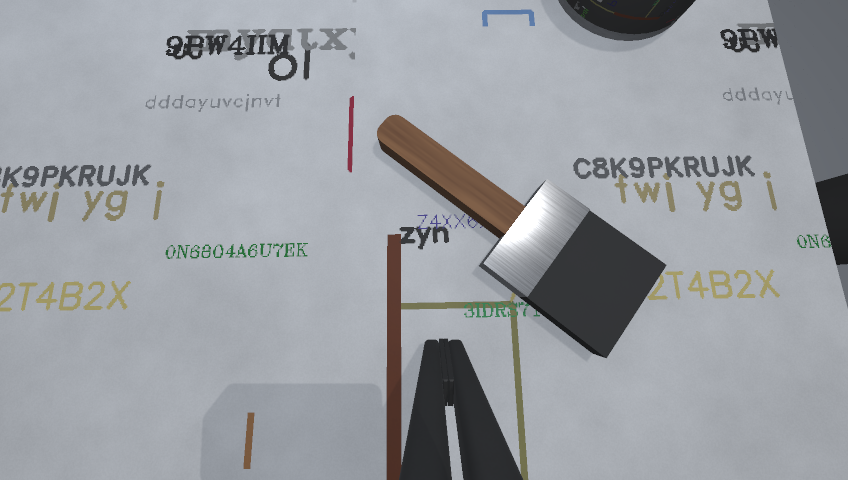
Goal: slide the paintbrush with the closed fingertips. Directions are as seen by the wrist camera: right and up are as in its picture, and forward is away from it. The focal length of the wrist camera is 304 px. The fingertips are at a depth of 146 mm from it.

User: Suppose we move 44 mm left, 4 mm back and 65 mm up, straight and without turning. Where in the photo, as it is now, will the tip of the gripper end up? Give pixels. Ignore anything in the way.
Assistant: [349, 213]

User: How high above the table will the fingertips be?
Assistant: 22 mm

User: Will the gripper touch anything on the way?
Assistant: No

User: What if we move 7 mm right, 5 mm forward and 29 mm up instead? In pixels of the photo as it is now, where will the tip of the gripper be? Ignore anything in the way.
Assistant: [456, 287]

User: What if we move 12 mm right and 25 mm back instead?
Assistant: [476, 370]

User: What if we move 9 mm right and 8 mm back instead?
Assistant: [463, 355]
